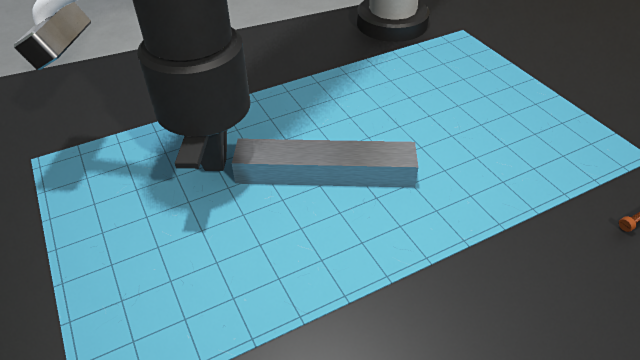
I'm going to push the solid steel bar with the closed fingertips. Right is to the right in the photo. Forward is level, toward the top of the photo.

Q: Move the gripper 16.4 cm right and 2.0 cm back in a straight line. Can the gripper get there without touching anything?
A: No.
